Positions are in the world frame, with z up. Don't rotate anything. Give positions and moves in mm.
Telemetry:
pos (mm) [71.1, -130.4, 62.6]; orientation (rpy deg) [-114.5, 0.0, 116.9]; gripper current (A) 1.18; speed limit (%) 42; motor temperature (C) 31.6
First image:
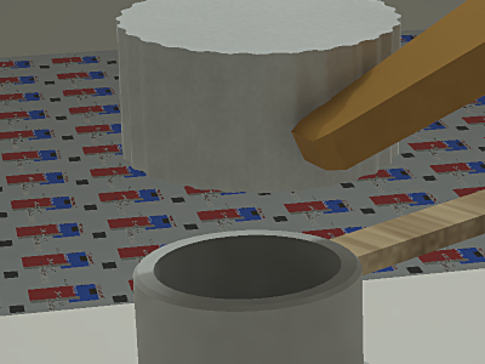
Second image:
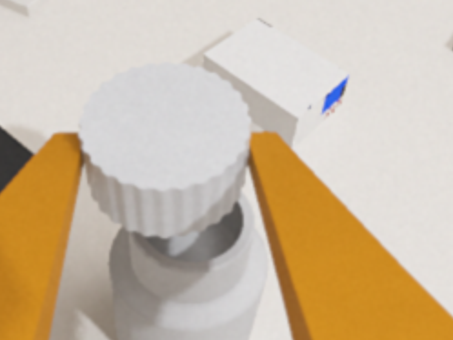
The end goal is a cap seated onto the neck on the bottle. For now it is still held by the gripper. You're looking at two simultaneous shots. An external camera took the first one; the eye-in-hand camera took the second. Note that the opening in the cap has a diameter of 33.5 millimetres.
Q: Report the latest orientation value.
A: [-114.5, 0.0, 116.9]

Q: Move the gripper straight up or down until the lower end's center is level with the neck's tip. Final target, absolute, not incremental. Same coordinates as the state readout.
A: [71.1, -130.4, 43.3]

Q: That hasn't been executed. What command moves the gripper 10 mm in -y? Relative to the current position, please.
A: [0.0, -10.0, 0.0]
